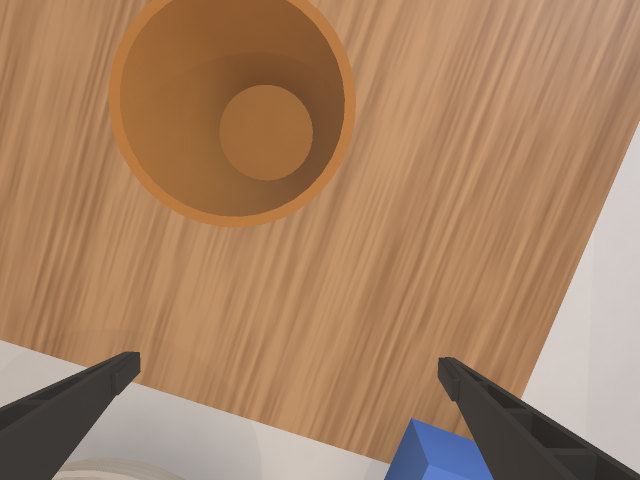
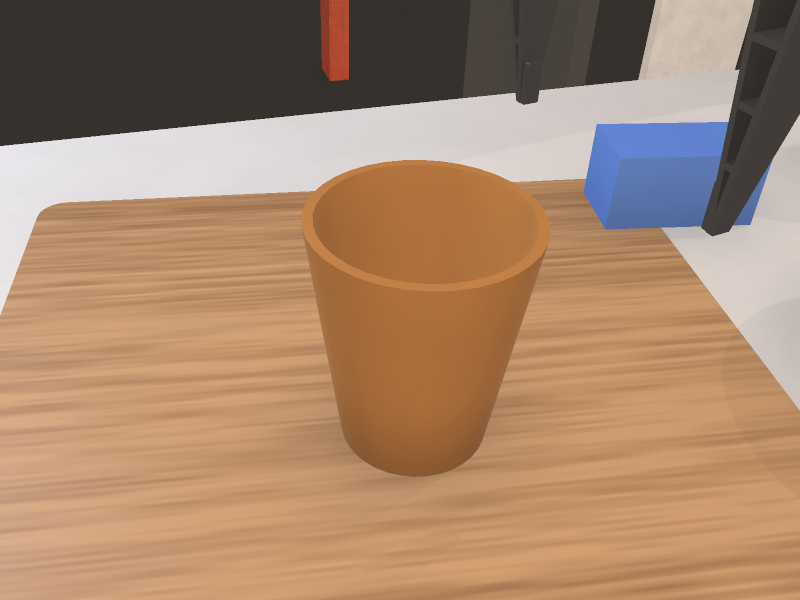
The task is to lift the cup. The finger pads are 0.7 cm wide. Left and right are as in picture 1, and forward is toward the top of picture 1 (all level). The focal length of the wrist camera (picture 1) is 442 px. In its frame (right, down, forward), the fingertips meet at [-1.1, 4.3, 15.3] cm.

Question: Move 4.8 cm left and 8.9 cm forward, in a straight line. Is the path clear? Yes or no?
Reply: No
